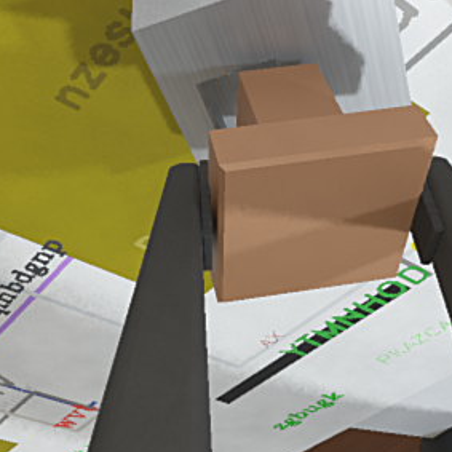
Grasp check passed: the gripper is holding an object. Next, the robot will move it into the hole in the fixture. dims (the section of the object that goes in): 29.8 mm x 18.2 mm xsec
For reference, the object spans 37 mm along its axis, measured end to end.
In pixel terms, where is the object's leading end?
(273, 118)
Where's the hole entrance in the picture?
(255, 119)
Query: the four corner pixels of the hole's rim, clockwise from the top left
(200, 86), (275, 61), (304, 150), (237, 169)
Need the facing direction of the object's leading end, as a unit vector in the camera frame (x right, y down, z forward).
[-0.15, -0.68, 0.72]
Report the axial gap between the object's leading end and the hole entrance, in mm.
4.1 mm
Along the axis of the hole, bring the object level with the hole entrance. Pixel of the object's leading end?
(270, 108)
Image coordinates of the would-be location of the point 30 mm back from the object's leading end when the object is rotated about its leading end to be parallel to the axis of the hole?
(292, 210)
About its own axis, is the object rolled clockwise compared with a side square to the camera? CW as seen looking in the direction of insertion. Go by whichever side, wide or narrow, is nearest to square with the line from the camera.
yes
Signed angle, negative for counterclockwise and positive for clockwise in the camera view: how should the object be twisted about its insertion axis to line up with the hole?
-19°
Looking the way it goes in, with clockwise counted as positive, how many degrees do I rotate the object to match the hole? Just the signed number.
-19
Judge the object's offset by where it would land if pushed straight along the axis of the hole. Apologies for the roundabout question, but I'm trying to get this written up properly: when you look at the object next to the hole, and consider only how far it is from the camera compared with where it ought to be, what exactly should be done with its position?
Move it farther from the camera
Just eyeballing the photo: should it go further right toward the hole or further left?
It should go further left.
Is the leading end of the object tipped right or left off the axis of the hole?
left
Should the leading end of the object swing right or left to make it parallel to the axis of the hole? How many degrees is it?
right, 7°
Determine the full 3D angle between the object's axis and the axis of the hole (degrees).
7°
